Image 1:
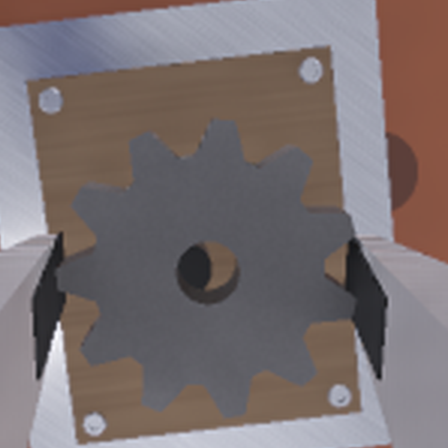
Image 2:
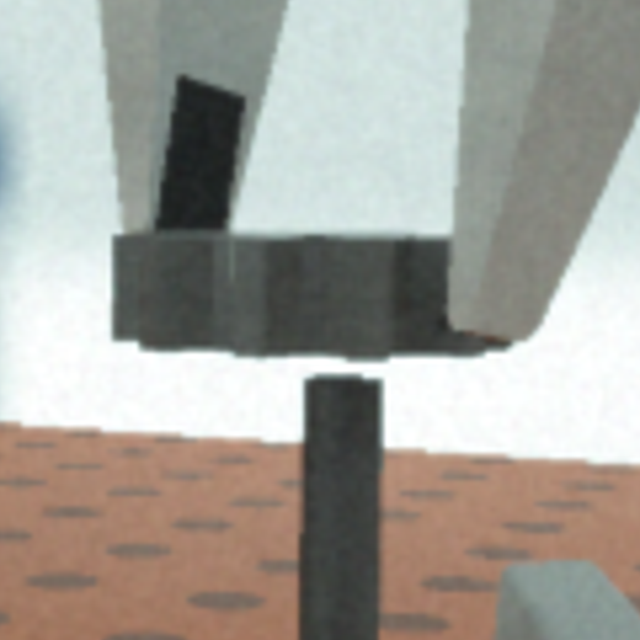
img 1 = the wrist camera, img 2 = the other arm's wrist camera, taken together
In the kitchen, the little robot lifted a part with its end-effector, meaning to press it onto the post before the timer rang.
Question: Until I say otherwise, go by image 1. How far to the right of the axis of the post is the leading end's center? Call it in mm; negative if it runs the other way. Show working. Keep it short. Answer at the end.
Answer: Leading end at (206, 260), post at (184, 270)
Gap along the axis ≈ 4.2 mm
Pushed straight on, it lands at (205, 257)
Its miss has a component of 20.8 px to the right
Scale that way ≈ 5.51 px/mm
Offset = 20.8 / 5.51 = 3.8 mm
Answer: 3.8
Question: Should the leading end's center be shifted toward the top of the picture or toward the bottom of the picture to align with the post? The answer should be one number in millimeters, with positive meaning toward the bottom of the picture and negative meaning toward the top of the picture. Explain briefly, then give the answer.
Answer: Leading end at (206, 260), post at (184, 270)
Gap along the axis ≈ 4.2 mm
Pushed straight on, it lands at (205, 257)
Its miss has a component of 12.7 px toward the top of the picture
Scale that way ≈ 5.44 px/mm
Offset = 12.7 / 5.44 = 2.3 mm
Answer: 2.3
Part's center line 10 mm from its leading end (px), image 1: (207, 269)
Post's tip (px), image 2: (343, 377)
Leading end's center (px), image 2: (308, 343)
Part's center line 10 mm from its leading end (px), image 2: (309, 263)
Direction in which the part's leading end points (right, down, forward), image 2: [0.00, 0.99, 0.11]
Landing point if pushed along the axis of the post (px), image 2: (307, 376)
